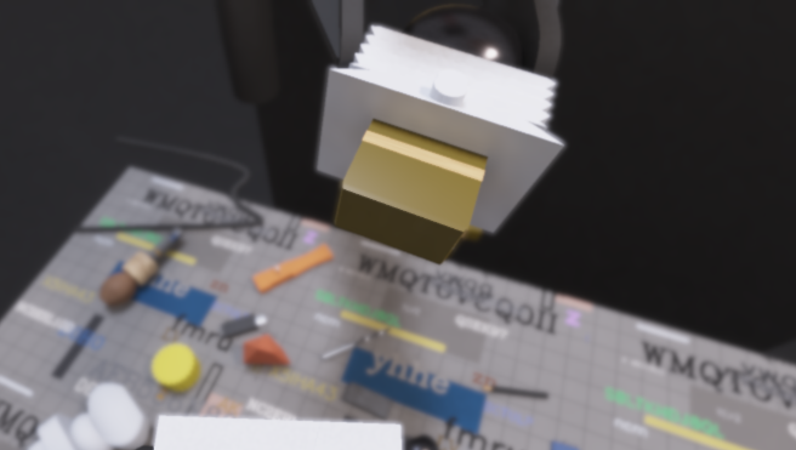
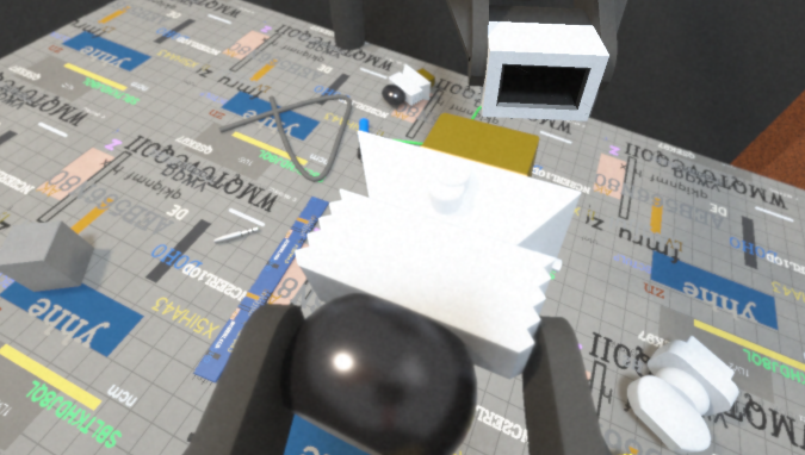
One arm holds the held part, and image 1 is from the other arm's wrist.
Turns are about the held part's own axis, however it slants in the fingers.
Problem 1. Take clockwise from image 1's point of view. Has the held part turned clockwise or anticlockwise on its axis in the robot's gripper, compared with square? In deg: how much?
3 degrees clockwise
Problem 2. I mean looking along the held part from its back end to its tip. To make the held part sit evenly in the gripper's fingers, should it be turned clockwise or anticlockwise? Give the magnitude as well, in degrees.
3 degrees clockwise
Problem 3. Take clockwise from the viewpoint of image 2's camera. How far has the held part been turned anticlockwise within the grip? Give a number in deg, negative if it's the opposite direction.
+3
